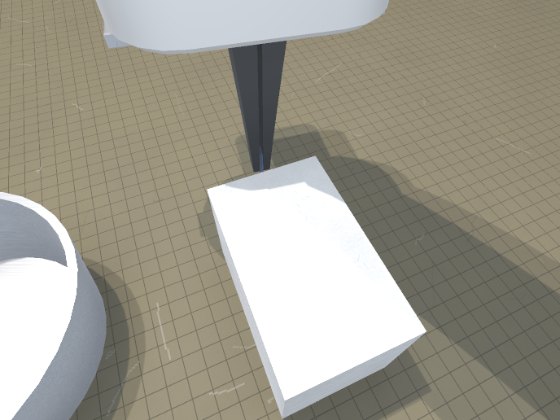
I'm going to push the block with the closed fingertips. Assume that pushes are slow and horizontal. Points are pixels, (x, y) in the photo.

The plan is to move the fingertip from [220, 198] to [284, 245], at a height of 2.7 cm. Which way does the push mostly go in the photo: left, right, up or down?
right

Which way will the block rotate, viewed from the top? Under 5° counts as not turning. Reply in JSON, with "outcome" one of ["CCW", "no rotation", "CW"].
{"outcome": "CW"}
